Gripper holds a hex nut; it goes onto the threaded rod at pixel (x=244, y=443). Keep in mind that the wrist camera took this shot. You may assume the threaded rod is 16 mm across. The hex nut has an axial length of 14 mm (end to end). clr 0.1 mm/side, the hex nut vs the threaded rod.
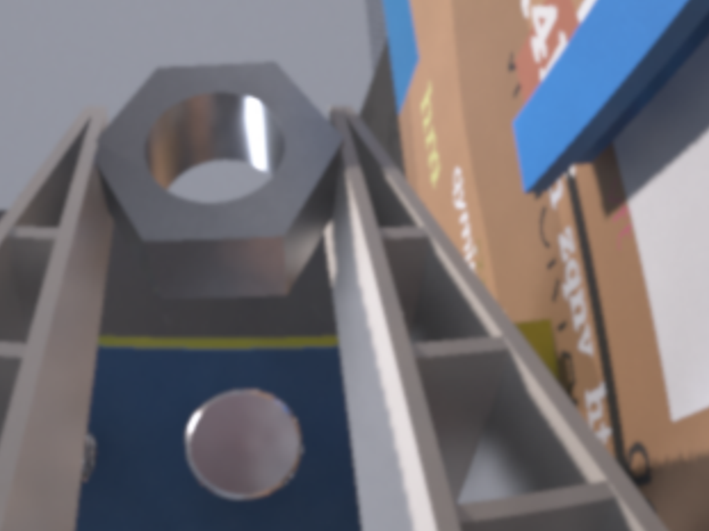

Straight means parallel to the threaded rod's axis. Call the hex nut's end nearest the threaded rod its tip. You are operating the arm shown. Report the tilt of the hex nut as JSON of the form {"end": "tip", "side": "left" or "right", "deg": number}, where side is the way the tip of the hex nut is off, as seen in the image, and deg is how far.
{"end": "tip", "side": "right", "deg": 5}
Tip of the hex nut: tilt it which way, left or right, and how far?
5° to the left
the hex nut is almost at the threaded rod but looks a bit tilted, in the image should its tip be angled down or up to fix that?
its tip should be angled up.
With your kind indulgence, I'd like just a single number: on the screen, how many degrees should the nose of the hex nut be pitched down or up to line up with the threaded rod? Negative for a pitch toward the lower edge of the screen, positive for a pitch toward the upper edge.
+15°
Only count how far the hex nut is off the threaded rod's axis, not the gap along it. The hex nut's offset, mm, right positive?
-3 mm
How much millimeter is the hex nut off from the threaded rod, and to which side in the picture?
3 mm to the left
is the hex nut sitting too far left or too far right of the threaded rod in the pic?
too far left
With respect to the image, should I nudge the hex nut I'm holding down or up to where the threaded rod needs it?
down
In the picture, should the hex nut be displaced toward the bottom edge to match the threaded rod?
Yes
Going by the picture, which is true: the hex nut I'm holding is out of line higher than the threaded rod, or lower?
higher
